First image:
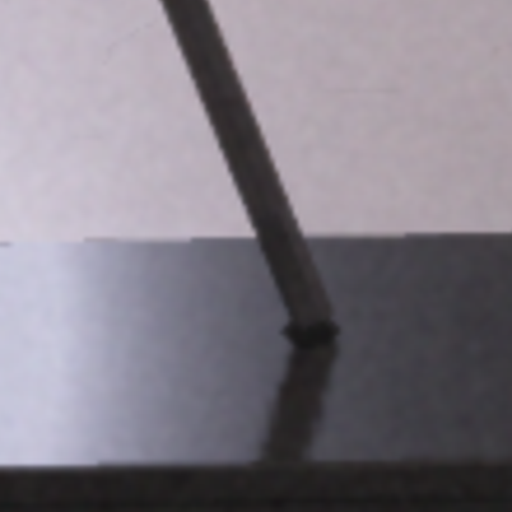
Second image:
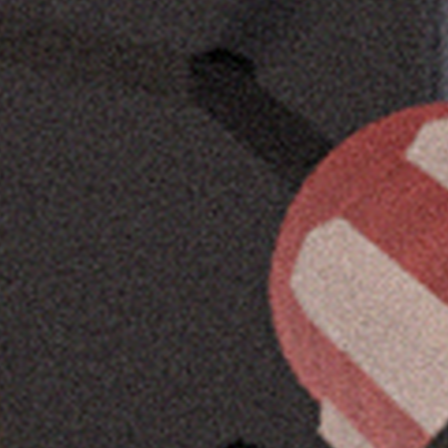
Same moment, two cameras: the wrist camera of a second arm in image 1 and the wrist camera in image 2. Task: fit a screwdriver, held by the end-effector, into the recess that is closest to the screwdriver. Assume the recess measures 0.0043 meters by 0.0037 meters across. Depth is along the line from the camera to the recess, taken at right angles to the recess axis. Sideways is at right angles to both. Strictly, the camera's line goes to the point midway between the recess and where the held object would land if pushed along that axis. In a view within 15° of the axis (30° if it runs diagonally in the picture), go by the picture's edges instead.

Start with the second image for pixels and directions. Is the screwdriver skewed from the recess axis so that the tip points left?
Yes

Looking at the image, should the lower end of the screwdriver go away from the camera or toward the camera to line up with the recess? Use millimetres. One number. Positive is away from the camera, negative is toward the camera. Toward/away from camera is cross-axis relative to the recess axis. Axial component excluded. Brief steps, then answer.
The second image: tip at (218, 87), recess at (220, 76)
The first image: tip at (314, 321), recess at (311, 330)
Let g be the gap along the axis, d the offset away from the second image's camera, and s the offset to the right in the second image
s ≈ 0.1 mm
In the second image it looks 0.8 mm out along the axis: 0.57 g + 0.82 d = 0.8
In the first image it looks 0.7 mm out along the axis: 0.77 g - 0.18 d + 0.61 s = 0.7
Solving: g = 0.9 mm, d = 0.3 mm
Final answer: -0.3

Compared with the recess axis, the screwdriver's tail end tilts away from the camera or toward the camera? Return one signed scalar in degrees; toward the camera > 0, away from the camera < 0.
28
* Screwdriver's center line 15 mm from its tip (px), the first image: (246, 155)
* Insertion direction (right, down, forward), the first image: [0.07, 0.79, 0.61]
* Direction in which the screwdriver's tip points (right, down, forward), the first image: [0.38, 0.90, 0.19]
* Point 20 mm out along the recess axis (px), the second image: (162, 257)
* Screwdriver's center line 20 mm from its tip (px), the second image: (297, 152)
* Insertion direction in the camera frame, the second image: [-0.05, -0.52, 0.85]
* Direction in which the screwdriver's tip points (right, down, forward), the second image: [-0.46, -0.17, 0.87]
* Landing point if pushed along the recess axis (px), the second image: (220, 79)
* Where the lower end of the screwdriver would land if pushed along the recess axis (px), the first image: (314, 330)
